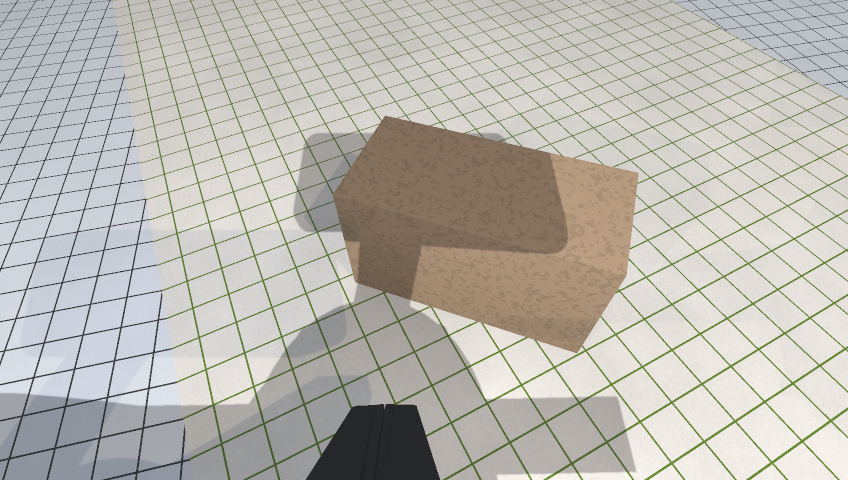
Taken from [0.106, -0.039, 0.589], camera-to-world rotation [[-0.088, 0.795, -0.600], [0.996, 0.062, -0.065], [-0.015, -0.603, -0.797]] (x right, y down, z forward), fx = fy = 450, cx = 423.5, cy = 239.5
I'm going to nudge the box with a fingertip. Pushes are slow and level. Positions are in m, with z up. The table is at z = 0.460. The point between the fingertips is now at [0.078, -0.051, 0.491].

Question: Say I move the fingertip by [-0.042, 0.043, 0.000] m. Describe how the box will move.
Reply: It slides, and turns counterclockwise by about 15° (seen from above).

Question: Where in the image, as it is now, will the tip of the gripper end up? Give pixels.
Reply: [571, 262]

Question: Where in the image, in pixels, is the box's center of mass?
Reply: [480, 233]

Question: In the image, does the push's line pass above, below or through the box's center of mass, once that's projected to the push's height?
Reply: Below it
